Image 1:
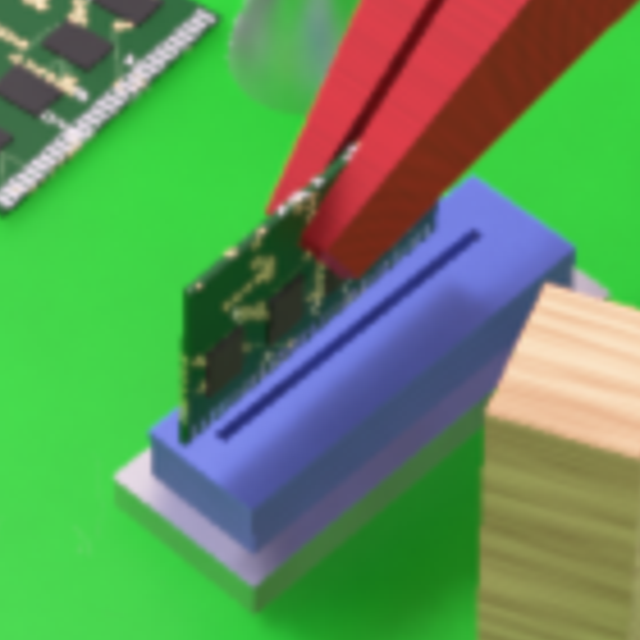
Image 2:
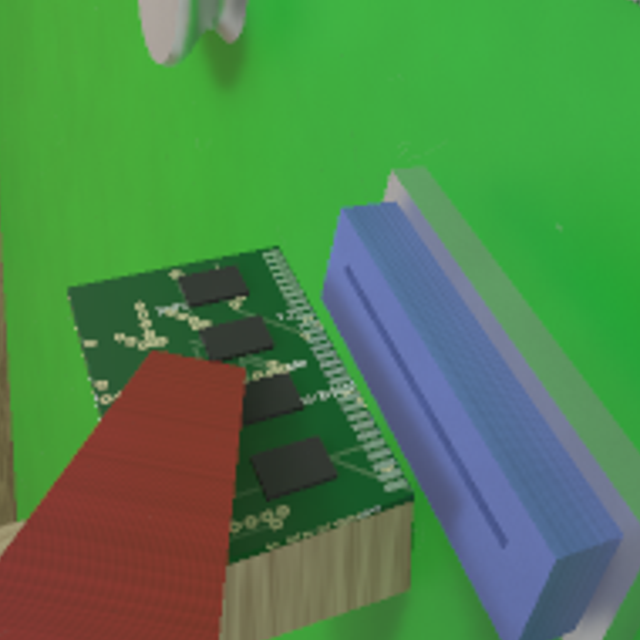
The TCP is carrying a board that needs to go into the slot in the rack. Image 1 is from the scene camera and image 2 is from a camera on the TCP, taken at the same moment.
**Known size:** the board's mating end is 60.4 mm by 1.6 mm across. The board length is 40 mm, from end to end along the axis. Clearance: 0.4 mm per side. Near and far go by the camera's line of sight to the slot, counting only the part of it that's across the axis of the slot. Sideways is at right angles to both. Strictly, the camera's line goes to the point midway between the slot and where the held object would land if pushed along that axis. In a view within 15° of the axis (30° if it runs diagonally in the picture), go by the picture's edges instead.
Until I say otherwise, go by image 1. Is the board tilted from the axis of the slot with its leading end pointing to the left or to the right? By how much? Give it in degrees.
Left, 3.0°
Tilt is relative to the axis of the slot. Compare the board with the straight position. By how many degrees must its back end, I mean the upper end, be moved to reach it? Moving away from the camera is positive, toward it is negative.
+2.7°
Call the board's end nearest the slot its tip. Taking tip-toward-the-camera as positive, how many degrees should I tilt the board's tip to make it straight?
2.7 degrees
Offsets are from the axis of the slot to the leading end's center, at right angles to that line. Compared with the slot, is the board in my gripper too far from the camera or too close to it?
It's too close to the camera.
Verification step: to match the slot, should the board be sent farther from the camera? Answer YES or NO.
YES
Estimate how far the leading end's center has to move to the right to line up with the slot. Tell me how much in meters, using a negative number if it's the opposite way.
0.0068
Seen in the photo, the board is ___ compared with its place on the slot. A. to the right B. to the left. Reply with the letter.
B
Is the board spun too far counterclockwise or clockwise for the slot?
Counterclockwise
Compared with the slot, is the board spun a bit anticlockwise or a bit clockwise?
anticlockwise
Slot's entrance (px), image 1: (351, 333)
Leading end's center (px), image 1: (309, 335)
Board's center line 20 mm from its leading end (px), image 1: (315, 258)
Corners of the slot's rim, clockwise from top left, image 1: (214, 433), (472, 228), (483, 235), (225, 442)
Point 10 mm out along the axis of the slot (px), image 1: (351, 293)
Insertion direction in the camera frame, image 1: [0.04, 0.64, 0.77]
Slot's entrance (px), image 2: (414, 387)
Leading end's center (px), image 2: (337, 356)
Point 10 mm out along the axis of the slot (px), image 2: (361, 400)
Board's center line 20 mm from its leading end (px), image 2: (225, 385)
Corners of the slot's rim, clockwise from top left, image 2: (347, 263), (507, 539), (503, 550), (344, 272)
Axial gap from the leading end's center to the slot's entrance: 0.0097 m
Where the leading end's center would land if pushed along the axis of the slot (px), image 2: (387, 346)
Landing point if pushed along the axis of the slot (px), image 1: (310, 373)
